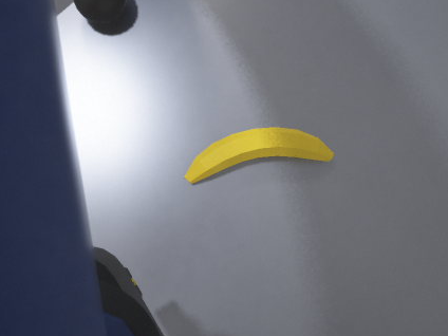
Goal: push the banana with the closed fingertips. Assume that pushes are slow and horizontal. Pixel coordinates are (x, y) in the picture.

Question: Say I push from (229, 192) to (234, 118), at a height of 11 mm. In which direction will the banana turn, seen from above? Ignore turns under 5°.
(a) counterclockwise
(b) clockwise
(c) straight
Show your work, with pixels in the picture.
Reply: In the picture, it goes mostly up.
The center of mass is at (257, 148).
The push's line passes left of the center of mass.
Pushing up, left of the center of mass, turns it clockwise.
Answer: b
